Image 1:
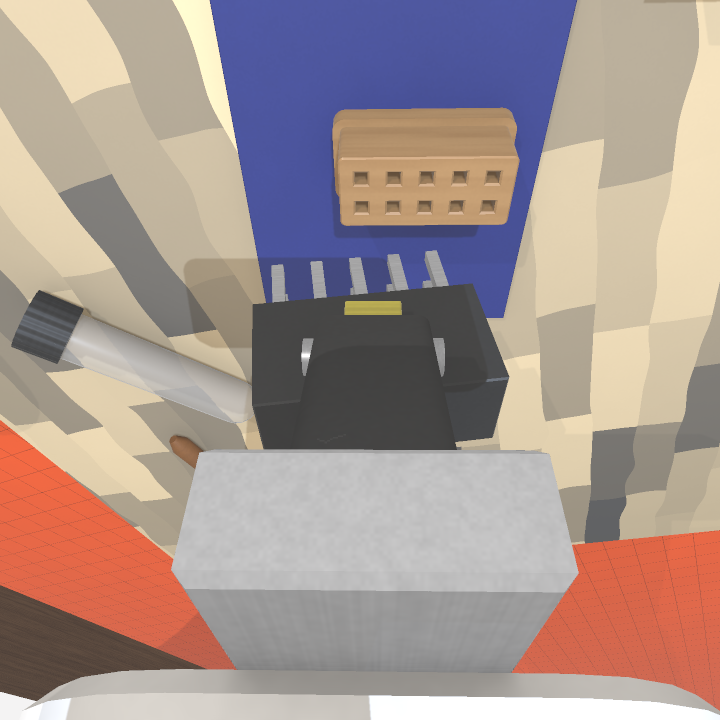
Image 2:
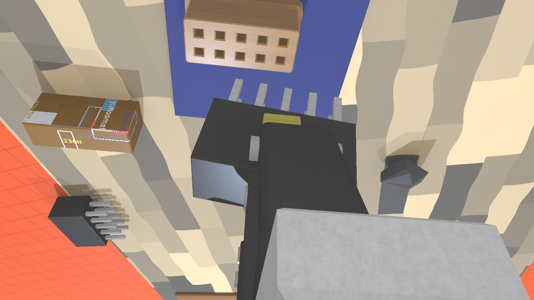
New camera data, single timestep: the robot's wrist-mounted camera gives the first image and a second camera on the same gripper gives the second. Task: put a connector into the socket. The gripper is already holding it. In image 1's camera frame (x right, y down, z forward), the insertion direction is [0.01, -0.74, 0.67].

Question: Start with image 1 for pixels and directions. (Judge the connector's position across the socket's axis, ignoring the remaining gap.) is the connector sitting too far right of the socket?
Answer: no
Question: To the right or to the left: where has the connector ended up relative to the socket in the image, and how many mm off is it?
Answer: To the left, 17 mm
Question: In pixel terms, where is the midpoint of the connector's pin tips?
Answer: [355, 277]
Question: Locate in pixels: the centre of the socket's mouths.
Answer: [426, 193]
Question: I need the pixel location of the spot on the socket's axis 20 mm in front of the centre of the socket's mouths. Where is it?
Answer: [431, 242]
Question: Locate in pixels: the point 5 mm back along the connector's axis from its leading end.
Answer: [358, 292]
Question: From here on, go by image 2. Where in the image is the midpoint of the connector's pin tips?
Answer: [286, 100]
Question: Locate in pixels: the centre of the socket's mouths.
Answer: [240, 47]
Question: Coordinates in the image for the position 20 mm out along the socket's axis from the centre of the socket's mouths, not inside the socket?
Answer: [237, 78]
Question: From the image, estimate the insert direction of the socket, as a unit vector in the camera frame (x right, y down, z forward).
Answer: [0.02, -0.74, 0.67]
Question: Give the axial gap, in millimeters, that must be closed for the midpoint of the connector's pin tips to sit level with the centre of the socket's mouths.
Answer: 31 mm
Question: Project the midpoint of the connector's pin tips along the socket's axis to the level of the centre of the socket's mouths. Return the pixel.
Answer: [284, 49]
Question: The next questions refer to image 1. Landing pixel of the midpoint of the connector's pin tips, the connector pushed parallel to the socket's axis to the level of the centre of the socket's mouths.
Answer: [357, 198]
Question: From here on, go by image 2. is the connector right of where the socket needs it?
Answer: yes
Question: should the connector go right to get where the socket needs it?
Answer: no
